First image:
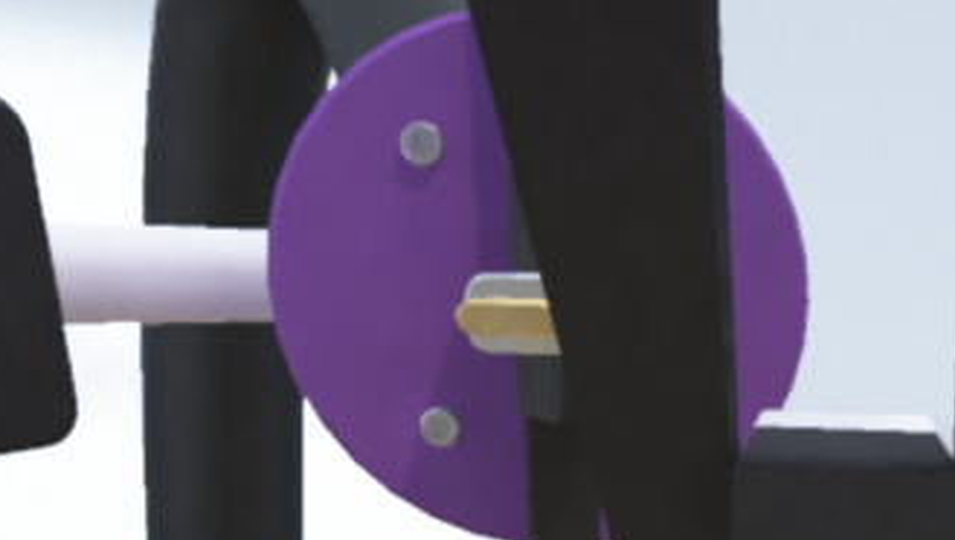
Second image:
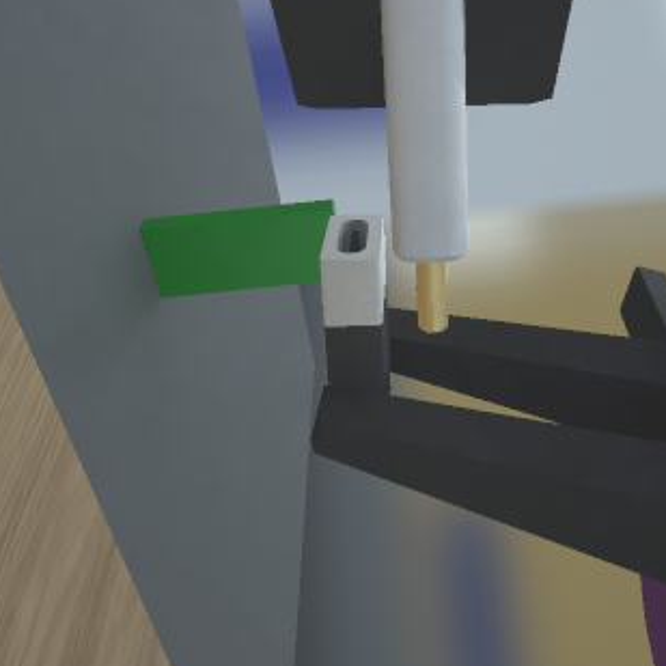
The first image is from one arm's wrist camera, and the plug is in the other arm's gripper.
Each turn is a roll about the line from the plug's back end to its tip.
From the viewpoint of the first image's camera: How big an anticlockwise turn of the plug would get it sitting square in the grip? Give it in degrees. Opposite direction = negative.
0
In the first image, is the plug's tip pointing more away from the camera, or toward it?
toward
